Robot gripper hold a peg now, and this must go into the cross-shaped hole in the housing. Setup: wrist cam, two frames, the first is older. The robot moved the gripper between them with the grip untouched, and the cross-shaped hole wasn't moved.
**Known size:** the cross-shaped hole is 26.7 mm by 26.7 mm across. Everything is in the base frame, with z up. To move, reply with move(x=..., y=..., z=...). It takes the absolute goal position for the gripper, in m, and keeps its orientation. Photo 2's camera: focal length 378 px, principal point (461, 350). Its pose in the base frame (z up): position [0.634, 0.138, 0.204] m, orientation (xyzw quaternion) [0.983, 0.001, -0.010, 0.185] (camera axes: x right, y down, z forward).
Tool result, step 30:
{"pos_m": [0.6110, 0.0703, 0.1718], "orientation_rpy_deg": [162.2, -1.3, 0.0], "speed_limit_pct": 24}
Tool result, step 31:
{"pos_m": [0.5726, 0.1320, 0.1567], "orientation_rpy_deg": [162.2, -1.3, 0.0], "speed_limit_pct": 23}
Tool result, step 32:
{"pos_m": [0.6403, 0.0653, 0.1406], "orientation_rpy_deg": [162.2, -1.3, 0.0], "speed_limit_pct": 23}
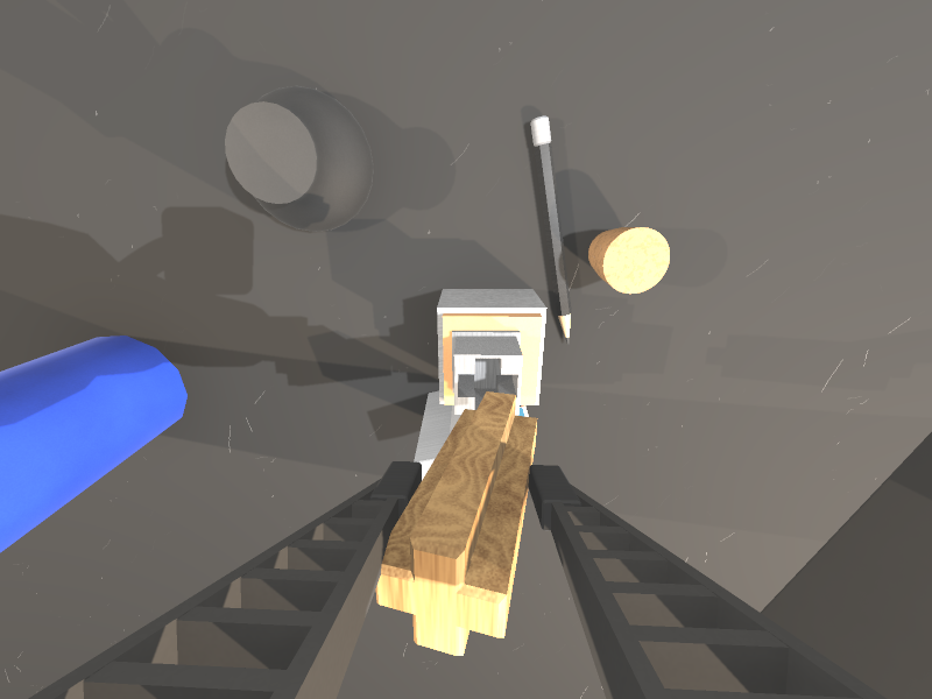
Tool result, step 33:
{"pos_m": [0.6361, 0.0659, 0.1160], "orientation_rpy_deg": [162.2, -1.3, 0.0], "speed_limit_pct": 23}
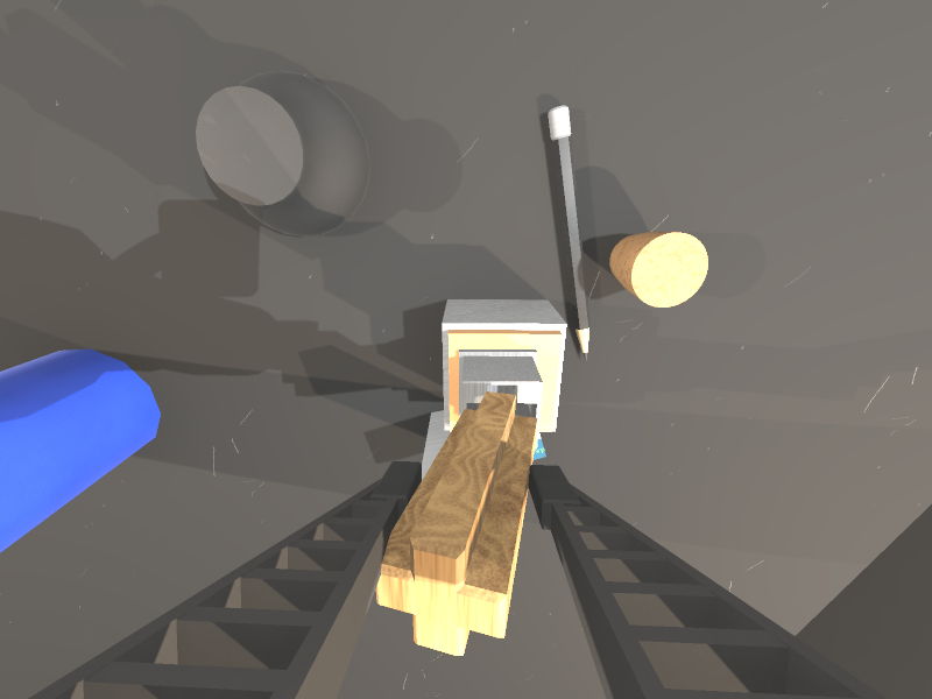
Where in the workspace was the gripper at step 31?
[0.5726, 0.1320, 0.1567]
